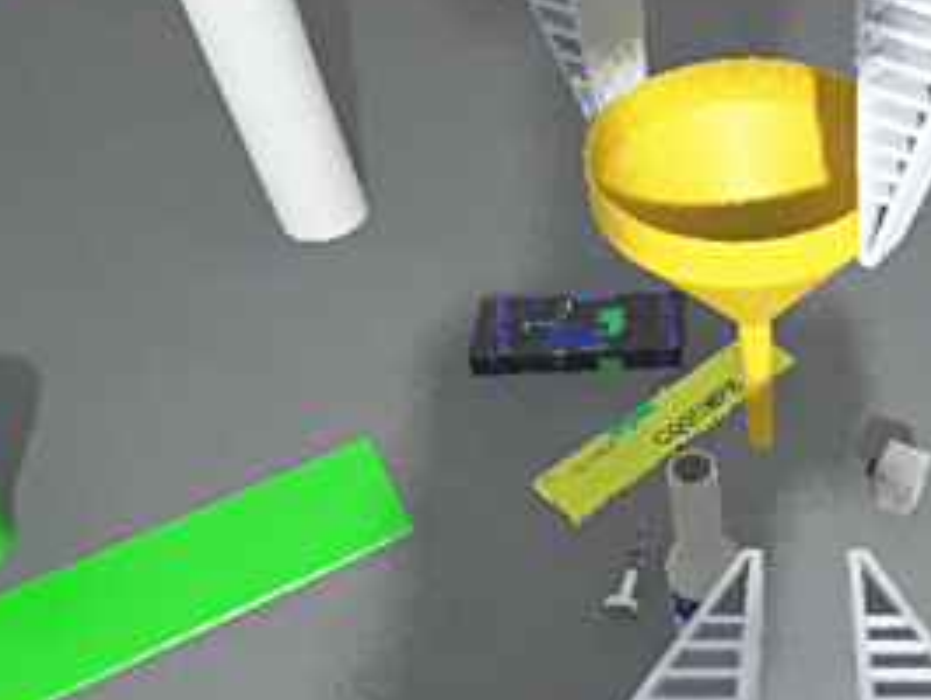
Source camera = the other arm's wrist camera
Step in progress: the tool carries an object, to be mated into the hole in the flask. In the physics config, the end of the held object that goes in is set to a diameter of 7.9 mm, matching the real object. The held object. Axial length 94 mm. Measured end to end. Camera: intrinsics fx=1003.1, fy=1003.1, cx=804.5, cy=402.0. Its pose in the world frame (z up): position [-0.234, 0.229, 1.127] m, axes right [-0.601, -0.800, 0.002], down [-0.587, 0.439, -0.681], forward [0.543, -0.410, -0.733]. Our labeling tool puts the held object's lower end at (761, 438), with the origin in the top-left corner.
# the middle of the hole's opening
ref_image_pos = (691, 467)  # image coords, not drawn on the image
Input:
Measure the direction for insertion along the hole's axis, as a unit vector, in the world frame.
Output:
[0.00, 0.00, -1.00]
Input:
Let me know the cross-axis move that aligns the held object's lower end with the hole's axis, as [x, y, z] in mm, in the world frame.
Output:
[3.0, 20.4, 0.0]
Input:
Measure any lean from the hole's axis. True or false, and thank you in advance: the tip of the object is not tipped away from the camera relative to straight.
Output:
False
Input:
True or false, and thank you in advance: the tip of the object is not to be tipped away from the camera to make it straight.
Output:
True
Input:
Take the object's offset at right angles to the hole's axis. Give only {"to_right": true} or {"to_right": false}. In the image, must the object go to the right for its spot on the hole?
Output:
{"to_right": false}
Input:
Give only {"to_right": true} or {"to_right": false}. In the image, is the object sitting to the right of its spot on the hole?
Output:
{"to_right": true}
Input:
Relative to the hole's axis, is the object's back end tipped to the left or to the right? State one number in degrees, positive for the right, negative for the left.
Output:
-1
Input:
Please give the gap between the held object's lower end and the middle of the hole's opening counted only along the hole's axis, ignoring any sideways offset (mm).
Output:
0
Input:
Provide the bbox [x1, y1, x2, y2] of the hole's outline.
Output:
[671, 452, 711, 482]
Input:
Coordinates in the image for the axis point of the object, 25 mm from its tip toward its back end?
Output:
(757, 376)
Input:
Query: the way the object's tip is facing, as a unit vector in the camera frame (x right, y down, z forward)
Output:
[0.01, 0.66, 0.76]
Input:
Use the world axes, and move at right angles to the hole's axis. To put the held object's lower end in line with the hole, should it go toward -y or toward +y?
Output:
+y
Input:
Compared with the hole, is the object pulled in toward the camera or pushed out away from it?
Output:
Pushed out
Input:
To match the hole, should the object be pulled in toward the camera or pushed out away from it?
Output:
Pulled in
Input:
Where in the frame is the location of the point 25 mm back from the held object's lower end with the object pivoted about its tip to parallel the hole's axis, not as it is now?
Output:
(758, 373)
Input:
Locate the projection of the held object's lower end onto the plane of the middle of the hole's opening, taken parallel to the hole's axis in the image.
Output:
(761, 439)
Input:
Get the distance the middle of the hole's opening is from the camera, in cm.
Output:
26.7 cm
